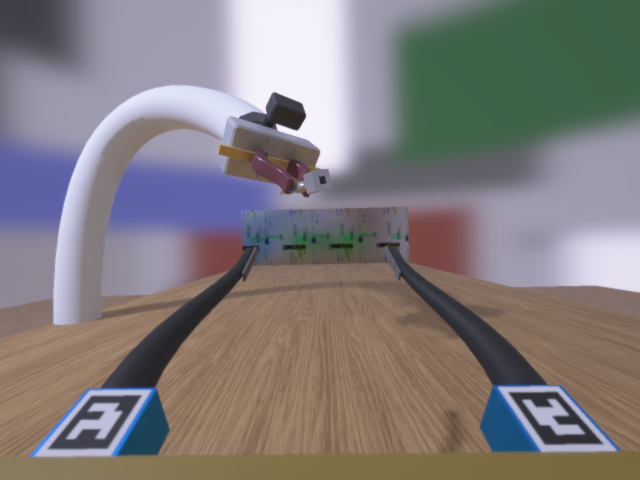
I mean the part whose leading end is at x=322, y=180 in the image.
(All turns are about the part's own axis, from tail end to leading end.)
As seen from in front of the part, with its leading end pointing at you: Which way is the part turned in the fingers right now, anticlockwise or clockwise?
anticlockwise

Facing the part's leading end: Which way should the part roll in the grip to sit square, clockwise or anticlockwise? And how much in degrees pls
clockwise, 19 degrees

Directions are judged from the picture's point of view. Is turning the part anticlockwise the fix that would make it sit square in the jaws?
no
